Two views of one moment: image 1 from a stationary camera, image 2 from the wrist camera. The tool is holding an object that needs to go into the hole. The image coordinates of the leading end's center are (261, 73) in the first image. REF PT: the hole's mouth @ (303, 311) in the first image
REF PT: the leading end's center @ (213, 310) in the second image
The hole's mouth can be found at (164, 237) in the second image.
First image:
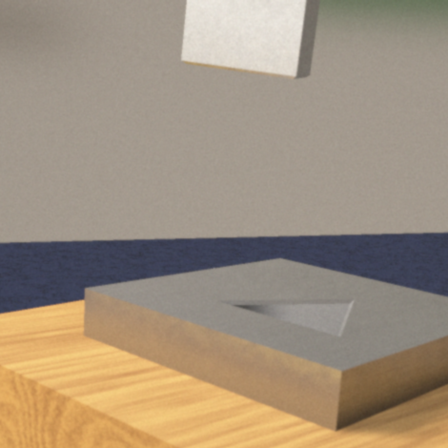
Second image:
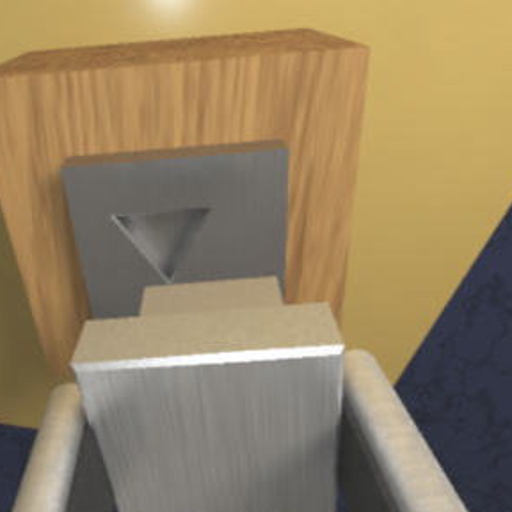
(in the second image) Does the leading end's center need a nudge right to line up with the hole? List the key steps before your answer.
Leading end at (213, 310), hole at (164, 237)
Gap along the axis ≈ 57.9 mm
Pushed straight in, it lands at (201, 222)
Its miss has a component of 37.6 px right
Scale that way ≈ 2.57 px/mm
Offset = 37.6 / 2.57 = 14.6 mm
Final answer: No
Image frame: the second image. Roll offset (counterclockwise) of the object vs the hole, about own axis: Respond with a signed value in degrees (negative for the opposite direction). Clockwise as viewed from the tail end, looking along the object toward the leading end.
3
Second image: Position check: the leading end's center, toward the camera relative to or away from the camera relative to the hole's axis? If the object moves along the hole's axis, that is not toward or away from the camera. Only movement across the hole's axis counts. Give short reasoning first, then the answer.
The second image: leading end at (213, 310), hole at (164, 237)
The first image: leading end at (261, 73), hole at (303, 311)
Let g be the gap along the axis, d the offset away from the second image's camera, and s the offset to the right in the second image
s ≈ 14.7 mm
In the second image it looks 20.3 mm out along the axis: 0.46 g + 0.88 d - 0.08 s = 20.3
In the first image it looks 57.2 mm out along the axis: 0.97 g + 0.19 d + 0.15 s = 57.2
Solving: g = 57.8 mm, d = -5.8 mm
Final answer: Toward
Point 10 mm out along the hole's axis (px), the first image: (306, 272)
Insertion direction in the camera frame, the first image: [-0.07, 0.97, 0.22]
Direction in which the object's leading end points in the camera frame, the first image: [-0.12, 0.96, 0.27]
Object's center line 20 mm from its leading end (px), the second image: (214, 359)
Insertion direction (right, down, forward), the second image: [-0.04, -0.49, 0.87]
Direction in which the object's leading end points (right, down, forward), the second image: [0.03, -0.49, 0.87]
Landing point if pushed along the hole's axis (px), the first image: (245, 301)
